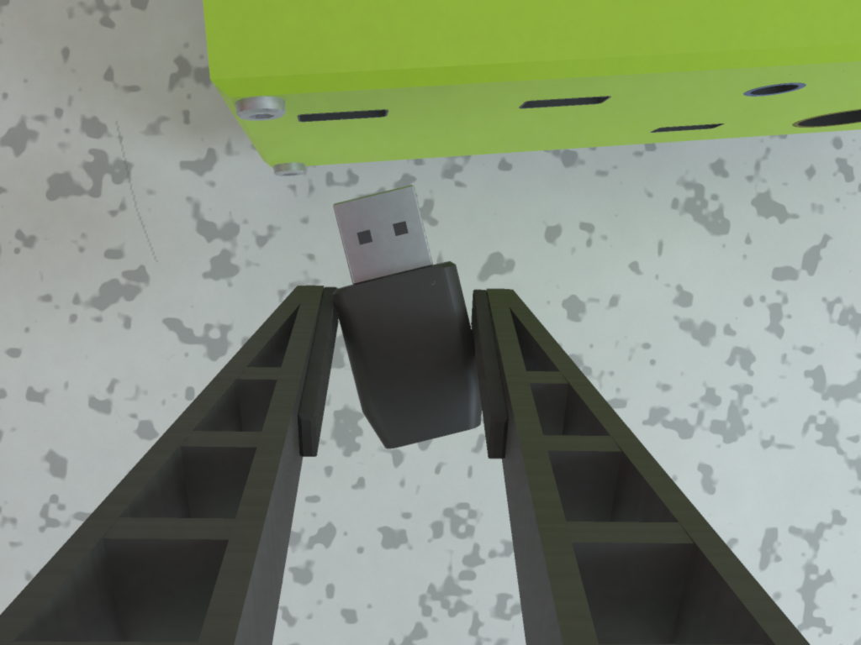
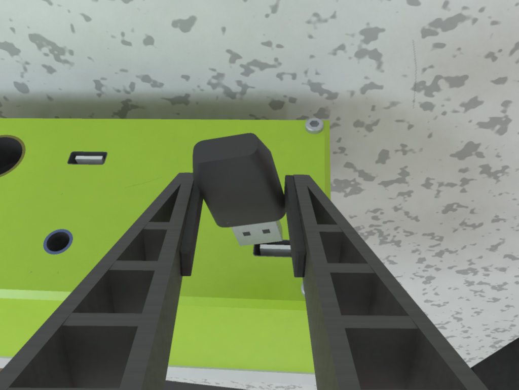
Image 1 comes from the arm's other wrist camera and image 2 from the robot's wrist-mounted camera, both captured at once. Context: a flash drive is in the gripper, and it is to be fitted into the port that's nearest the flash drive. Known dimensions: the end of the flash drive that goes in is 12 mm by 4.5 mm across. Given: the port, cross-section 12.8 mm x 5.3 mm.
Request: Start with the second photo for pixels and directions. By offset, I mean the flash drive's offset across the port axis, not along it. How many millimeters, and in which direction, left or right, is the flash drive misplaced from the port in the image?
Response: 4 mm, left
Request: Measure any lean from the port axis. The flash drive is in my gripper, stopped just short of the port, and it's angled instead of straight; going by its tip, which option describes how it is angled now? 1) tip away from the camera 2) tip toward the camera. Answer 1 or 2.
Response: 2
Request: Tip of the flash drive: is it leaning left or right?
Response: Right.
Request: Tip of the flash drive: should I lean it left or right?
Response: Left.
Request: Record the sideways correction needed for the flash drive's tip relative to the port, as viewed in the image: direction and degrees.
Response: Left, 9.0°
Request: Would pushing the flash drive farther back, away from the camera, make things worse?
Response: No
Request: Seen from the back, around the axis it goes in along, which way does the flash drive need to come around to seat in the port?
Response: Clockwise
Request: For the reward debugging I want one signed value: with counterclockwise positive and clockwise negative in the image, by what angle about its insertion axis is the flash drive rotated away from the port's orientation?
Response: 4.3°
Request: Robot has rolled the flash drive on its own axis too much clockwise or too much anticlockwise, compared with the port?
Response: anticlockwise
